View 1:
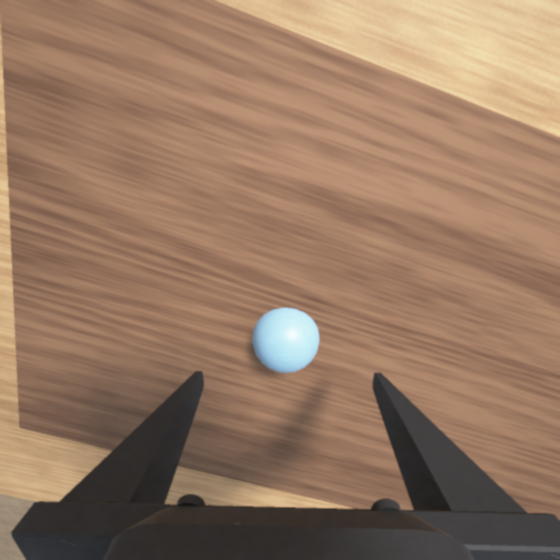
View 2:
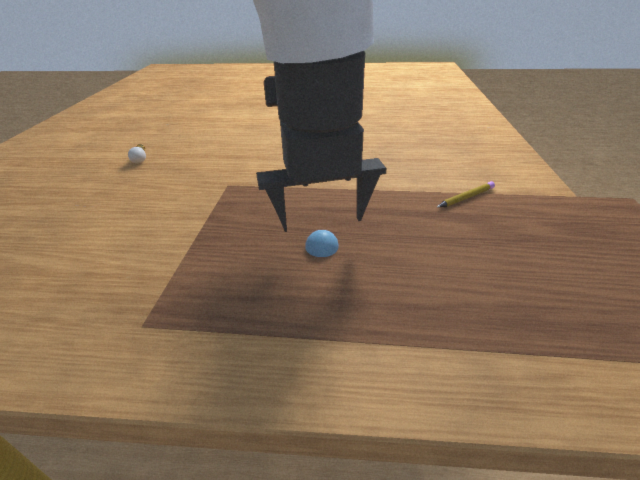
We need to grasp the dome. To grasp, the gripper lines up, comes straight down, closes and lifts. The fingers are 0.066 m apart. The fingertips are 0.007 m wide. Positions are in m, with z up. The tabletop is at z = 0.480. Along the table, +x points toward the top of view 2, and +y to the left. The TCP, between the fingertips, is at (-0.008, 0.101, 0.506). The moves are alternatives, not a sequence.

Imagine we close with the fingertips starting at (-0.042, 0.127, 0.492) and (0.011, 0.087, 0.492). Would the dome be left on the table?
Yes

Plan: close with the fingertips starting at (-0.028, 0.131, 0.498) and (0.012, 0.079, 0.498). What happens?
The fingers miss it, and close on air.

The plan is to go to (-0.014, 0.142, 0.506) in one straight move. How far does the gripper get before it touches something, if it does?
All the way

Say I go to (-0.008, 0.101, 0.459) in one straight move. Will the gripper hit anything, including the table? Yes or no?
Yes
